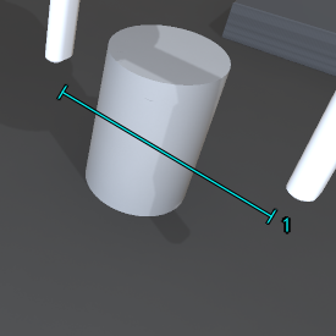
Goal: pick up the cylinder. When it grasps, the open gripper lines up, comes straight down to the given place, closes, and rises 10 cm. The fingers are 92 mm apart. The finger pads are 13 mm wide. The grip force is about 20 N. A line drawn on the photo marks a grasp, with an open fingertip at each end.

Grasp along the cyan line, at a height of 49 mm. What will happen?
A finger catches its edge, and pushes it aside.
